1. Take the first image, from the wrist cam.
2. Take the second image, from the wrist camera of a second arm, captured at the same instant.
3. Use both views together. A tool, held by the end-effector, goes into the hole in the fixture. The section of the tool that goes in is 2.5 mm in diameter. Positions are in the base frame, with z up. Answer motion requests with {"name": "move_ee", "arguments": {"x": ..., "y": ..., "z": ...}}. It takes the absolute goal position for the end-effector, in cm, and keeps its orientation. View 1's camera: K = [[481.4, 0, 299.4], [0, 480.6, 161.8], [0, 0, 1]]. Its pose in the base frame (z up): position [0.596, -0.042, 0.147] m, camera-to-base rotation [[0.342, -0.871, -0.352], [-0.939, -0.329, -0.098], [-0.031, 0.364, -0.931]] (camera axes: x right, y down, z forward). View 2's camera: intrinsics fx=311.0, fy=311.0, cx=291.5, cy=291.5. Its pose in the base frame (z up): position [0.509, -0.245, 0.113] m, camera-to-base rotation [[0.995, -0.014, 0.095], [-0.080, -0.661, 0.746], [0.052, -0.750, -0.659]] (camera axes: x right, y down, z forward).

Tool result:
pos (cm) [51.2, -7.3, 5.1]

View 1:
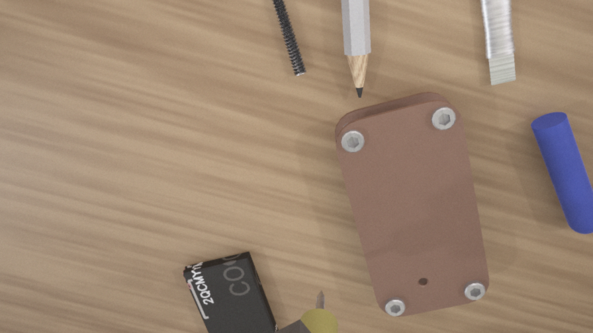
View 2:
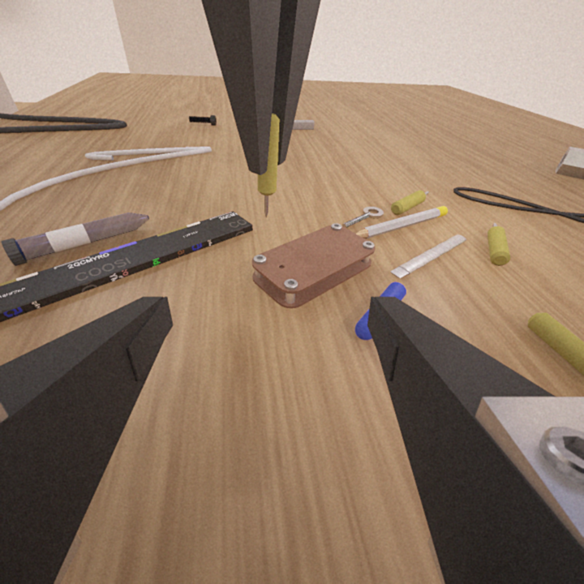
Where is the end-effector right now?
[51.2, -7.3, 5.1]
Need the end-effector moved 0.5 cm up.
{"name": "move_ee", "arguments": {"x": 51.2, "y": -7.3, "z": 5.6}}
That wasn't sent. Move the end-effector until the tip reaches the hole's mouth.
{"name": "move_ee", "arguments": {"x": 52.0, "y": -10.6, "z": 4.0}}
